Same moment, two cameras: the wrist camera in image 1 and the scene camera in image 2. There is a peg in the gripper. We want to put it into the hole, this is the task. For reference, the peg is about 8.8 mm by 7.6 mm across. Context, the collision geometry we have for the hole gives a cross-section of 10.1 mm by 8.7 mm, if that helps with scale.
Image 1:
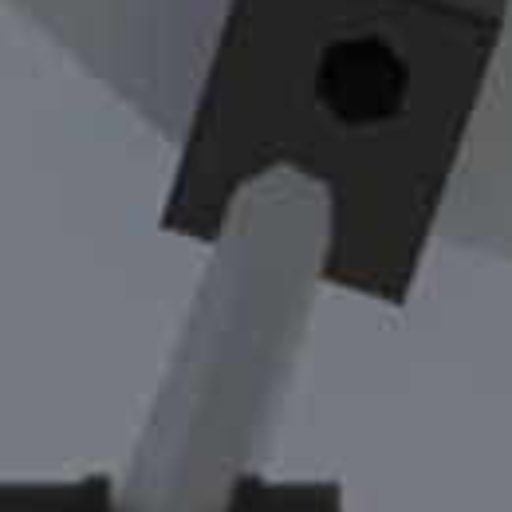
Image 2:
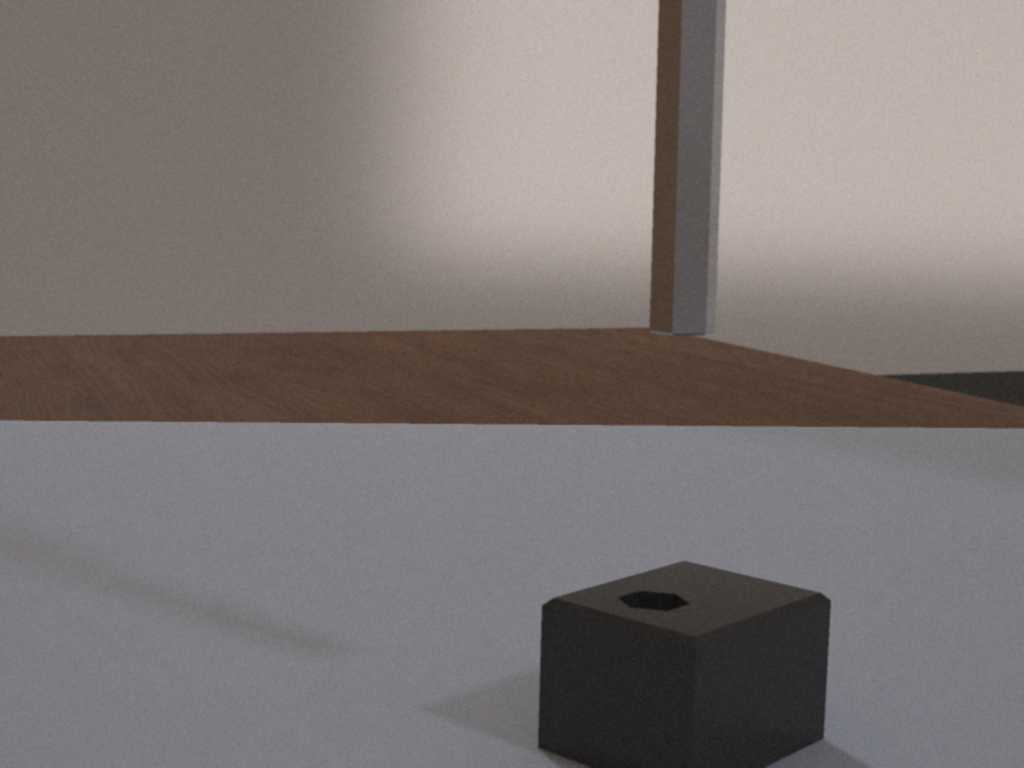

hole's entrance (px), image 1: (362,81)
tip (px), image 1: (285,210)
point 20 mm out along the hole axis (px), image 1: (340,151)
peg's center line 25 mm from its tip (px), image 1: (244,330)
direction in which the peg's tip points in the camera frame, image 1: [-0.01, -0.28, 0.96]
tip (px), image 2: (682,332)
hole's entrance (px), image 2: (653,600)
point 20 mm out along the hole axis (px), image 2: (659,455)
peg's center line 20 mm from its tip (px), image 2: (687,178)
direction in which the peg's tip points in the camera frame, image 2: [-0.02, 0.99, 0.13]
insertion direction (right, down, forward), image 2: [-0.03, 0.99, 0.13]
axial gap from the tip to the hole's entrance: 36.6 mm
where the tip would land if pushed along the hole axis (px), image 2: (671,604)
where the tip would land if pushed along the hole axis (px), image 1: (333,73)
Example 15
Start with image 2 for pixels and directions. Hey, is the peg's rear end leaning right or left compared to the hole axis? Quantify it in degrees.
0 degrees
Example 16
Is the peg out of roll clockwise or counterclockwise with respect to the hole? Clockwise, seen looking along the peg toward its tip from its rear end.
counterclockwise
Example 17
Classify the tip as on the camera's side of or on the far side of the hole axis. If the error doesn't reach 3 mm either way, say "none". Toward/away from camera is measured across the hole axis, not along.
none
